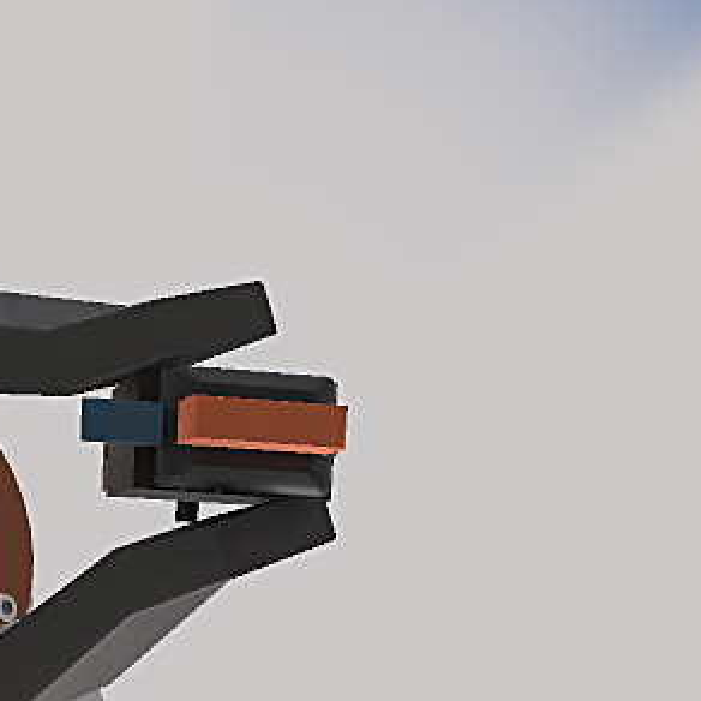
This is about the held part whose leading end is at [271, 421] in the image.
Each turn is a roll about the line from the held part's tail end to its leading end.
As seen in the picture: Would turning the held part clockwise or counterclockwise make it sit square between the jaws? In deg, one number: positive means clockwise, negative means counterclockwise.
-20
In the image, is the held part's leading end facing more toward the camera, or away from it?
toward
